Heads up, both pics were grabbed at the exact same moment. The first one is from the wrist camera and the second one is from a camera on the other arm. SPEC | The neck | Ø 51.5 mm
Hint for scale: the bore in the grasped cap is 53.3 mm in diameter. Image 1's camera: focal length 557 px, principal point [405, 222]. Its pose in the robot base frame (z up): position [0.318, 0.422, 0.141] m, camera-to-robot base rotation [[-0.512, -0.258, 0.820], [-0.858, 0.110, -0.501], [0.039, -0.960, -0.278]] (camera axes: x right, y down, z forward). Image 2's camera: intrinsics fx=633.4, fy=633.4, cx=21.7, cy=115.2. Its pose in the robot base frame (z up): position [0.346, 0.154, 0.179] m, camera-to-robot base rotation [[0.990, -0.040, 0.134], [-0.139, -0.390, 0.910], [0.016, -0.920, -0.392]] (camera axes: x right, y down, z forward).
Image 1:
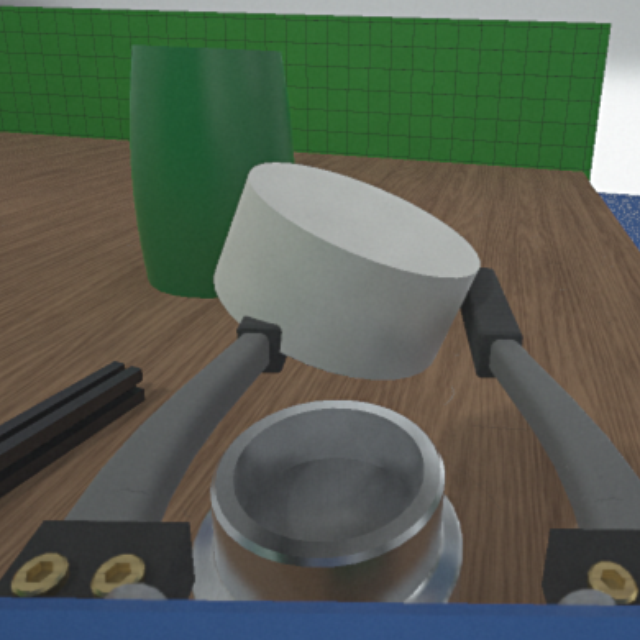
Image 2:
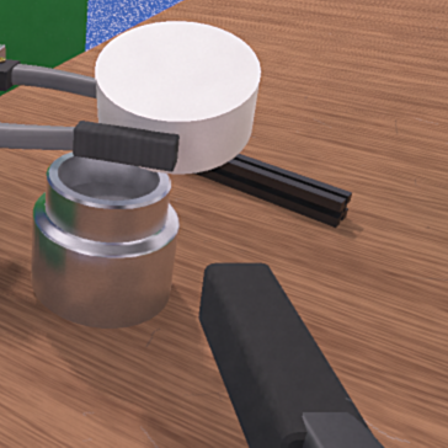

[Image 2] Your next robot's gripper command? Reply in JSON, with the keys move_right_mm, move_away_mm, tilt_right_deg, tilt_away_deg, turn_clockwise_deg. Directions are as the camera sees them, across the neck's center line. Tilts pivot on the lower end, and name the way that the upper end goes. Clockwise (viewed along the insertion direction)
{"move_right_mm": -23.5, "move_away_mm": 1.3, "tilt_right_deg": 4, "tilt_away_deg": 20, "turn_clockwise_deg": 0}
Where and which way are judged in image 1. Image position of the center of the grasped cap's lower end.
[330, 305]
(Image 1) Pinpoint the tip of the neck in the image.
[330, 464]
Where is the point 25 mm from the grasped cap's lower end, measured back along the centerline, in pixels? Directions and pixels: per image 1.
[367, 217]
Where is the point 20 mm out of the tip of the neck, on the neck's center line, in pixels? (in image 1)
[331, 386]
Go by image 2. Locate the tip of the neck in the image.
[108, 174]
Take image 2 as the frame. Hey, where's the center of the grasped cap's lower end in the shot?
[173, 119]
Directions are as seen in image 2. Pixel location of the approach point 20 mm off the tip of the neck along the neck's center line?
[111, 130]
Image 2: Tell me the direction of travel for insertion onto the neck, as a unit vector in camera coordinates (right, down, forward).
[-0.02, 0.92, 0.39]
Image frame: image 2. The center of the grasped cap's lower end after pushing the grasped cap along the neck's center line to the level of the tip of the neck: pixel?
[165, 182]
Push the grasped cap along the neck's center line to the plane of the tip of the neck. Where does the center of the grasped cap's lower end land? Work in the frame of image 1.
[330, 402]
